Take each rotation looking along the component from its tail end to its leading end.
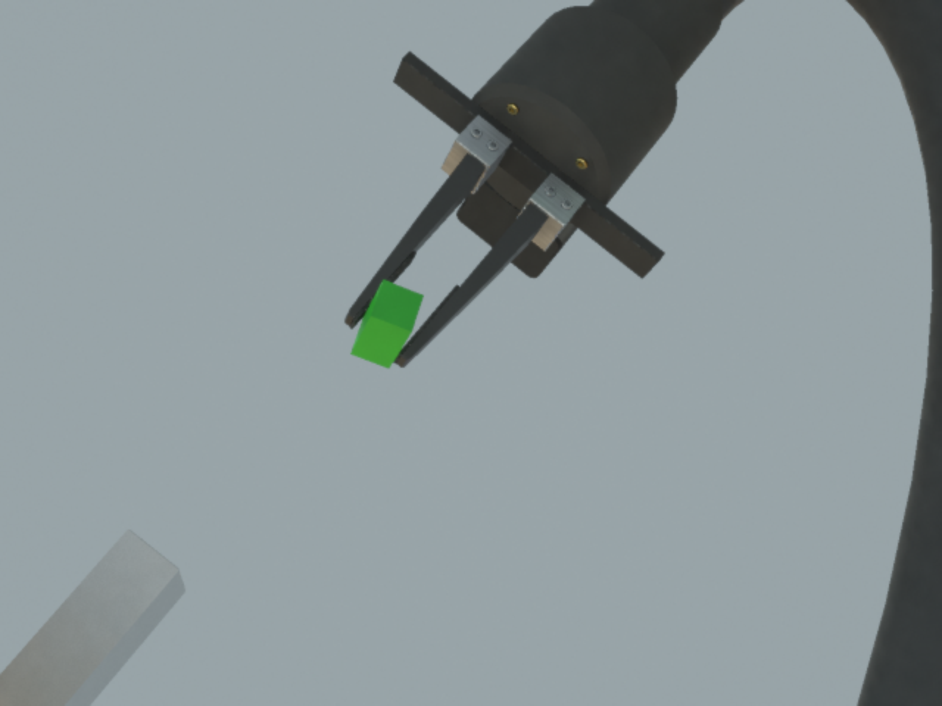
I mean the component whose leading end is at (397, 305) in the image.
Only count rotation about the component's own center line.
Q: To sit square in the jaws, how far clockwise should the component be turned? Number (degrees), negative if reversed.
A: -20

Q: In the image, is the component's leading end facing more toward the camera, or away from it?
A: Toward

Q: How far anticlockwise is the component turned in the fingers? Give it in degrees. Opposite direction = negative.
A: -20
